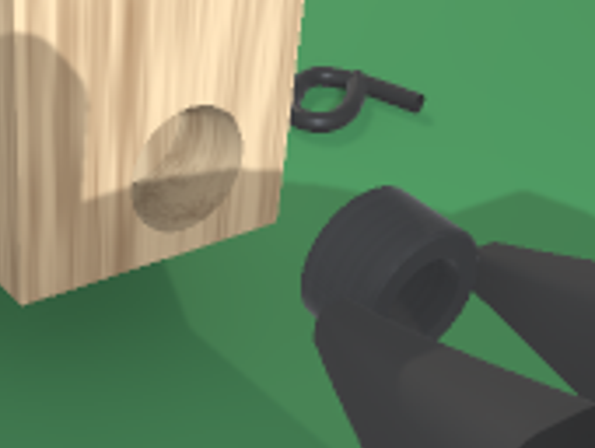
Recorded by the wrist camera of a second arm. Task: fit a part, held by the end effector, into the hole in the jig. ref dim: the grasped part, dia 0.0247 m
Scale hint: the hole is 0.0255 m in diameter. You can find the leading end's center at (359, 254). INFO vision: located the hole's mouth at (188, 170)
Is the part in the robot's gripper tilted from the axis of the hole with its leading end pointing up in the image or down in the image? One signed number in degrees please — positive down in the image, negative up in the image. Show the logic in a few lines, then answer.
Leading end at (359, 254)
10 mm back along its center line: (402, 285)
If it were straight, that would be at (402, 284)
The difference has a component of 1.7 px down in the image
At about 6.48 px/mm, that's 1.7 / 6.48 = 0.3 mm
Its back end leans asin(0.3 / 10) = 2° that way, so its leading end points up in the image
Answer: -2
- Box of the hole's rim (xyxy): [131, 105, 242, 231]
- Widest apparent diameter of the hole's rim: 139 px
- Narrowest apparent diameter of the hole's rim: 96 px
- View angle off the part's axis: 56°
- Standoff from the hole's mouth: 42.8 mm
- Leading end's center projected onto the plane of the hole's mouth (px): (203, 147)
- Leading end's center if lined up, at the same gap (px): (341, 279)
